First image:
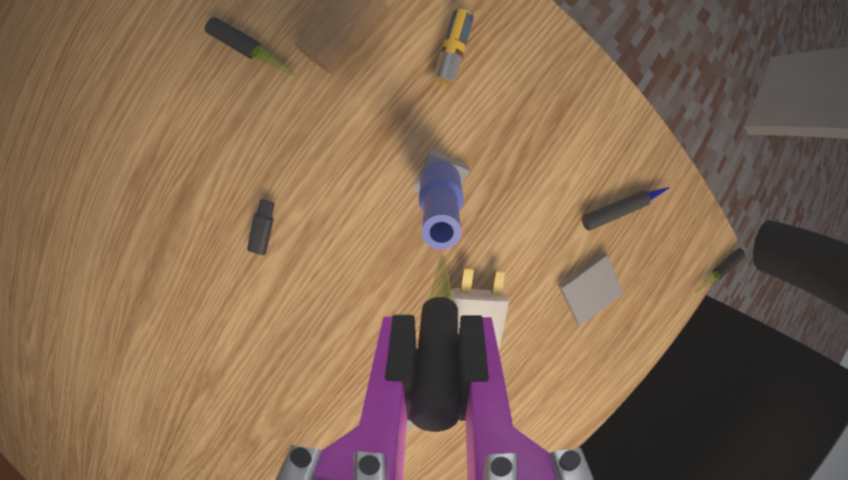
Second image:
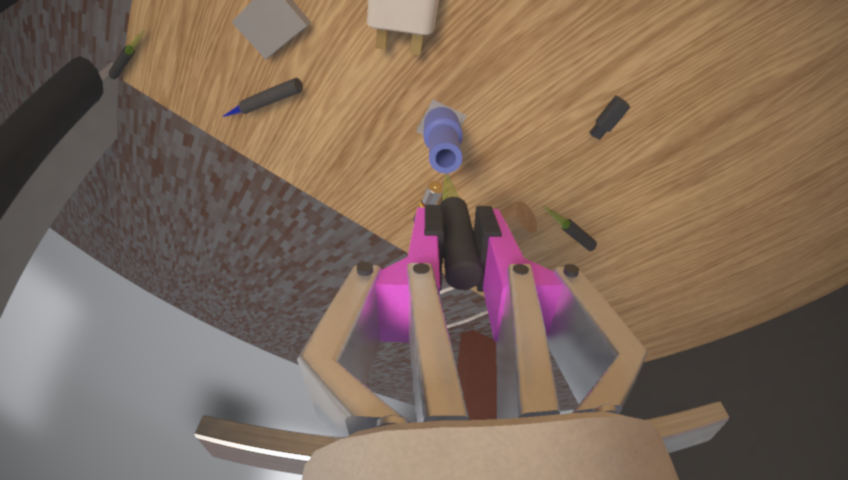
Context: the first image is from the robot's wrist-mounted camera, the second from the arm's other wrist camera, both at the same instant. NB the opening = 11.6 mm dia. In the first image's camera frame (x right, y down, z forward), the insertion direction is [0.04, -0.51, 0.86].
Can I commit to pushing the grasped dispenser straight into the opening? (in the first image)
Yes. It's lined up and straight, so slide it straight in.
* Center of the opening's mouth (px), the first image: x=441, y=232
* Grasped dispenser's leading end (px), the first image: x=442, y=256
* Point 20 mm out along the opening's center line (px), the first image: x=441, y=255
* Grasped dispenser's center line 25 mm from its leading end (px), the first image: x=440, y=293
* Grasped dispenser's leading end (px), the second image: x=446, y=174
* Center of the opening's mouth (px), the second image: x=445, y=158
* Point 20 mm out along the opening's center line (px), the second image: x=447, y=173
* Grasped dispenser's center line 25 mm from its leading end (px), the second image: x=451, y=198
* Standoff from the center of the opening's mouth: 21 mm
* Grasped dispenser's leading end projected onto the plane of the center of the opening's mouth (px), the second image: x=445, y=159
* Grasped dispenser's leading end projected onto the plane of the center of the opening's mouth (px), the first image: x=442, y=231
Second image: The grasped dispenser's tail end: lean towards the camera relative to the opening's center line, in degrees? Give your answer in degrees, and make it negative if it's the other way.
-0.4
